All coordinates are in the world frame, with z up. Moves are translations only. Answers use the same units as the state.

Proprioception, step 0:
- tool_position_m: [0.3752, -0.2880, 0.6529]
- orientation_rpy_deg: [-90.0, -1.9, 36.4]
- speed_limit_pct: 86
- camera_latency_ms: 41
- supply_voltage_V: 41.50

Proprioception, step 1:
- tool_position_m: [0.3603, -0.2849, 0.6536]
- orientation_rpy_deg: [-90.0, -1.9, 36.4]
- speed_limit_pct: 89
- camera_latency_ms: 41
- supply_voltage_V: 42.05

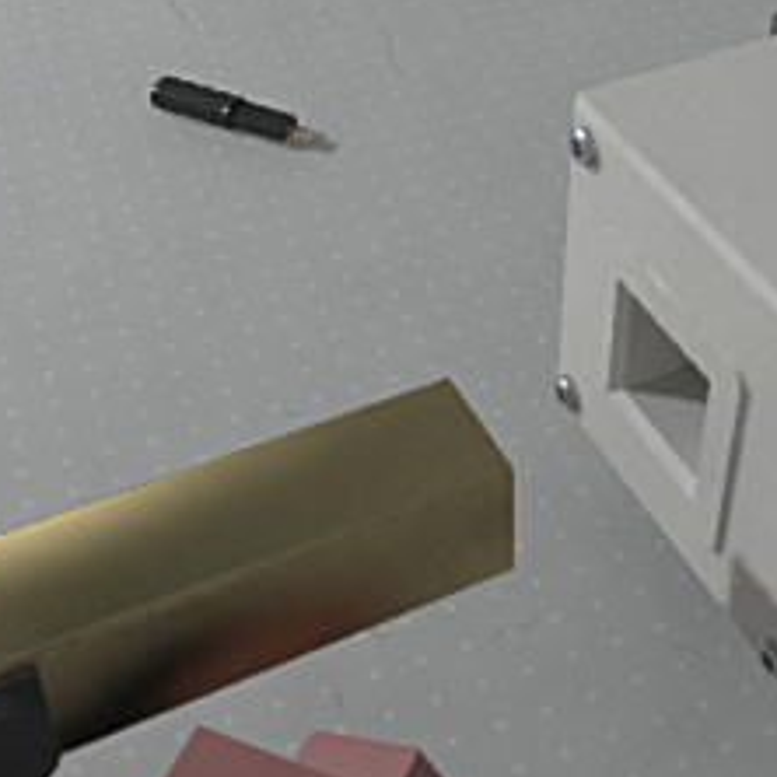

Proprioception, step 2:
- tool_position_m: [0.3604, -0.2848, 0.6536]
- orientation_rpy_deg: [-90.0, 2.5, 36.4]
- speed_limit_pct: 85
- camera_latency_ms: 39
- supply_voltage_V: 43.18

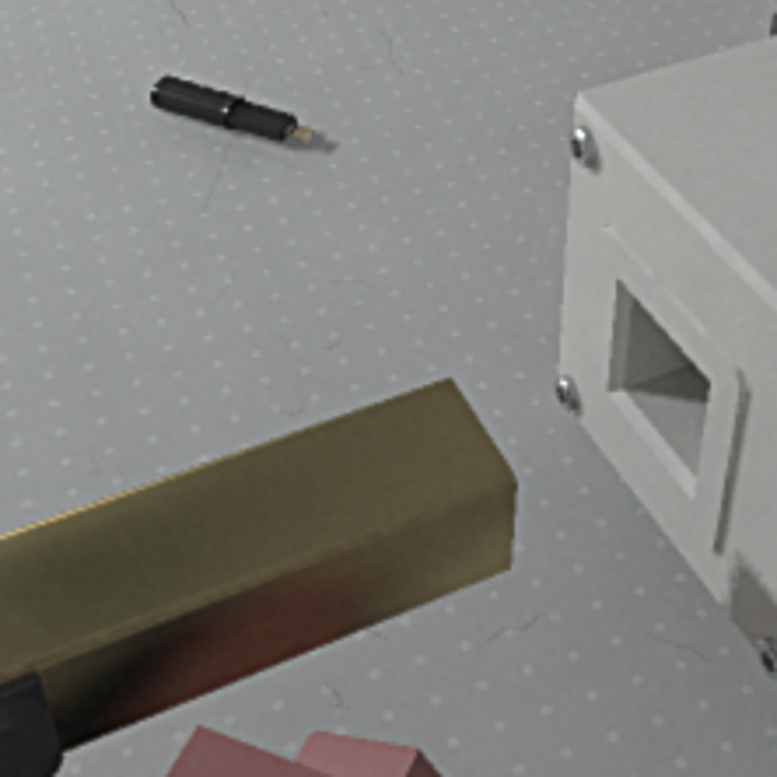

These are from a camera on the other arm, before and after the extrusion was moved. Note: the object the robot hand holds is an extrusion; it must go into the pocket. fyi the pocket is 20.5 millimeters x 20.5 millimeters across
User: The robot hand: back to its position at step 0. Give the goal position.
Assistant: [0.3752, -0.2880, 0.6529]
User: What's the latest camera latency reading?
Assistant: 39 ms
